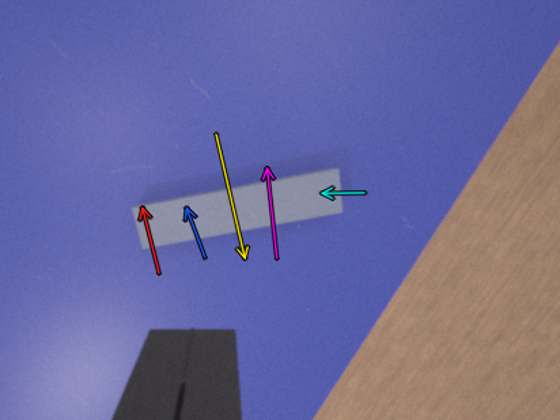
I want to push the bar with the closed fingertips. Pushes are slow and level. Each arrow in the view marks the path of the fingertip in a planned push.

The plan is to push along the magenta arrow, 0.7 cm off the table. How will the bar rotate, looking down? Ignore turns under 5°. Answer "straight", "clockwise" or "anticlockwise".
anticlockwise

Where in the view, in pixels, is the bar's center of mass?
(237, 208)

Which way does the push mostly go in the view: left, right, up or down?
up
